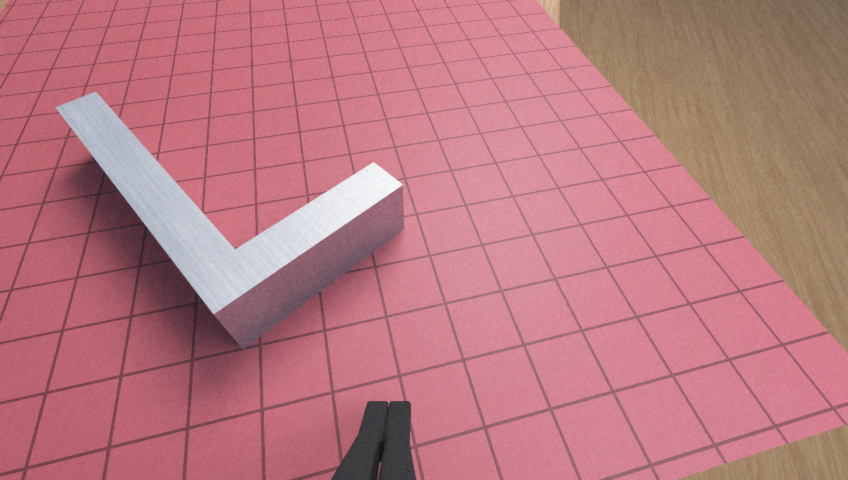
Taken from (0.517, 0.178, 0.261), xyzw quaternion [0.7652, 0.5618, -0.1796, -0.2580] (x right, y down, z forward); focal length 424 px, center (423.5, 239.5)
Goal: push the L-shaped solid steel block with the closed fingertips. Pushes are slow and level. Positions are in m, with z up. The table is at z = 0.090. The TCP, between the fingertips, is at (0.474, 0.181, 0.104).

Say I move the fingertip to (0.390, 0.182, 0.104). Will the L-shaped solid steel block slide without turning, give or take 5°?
No.

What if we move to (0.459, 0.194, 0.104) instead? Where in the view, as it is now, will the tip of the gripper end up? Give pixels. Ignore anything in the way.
(411, 361)

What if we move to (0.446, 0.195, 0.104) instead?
(405, 330)

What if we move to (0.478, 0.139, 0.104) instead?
(270, 462)
